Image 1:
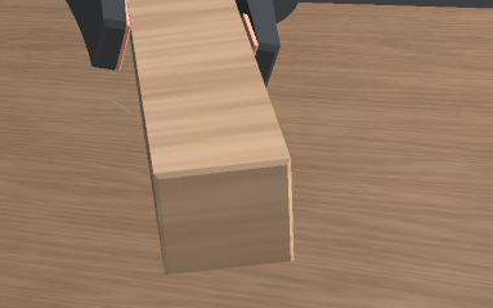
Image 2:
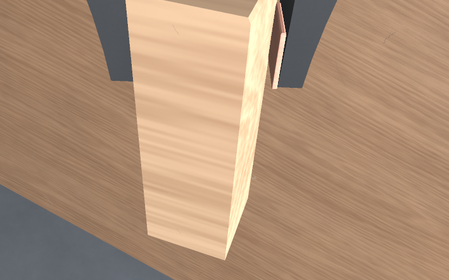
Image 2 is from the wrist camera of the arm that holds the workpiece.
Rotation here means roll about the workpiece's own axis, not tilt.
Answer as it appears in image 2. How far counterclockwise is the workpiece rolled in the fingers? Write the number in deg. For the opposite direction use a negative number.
-18
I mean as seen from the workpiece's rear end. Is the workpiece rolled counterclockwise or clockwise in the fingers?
Clockwise
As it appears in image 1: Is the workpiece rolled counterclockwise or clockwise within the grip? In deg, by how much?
18 degrees counterclockwise
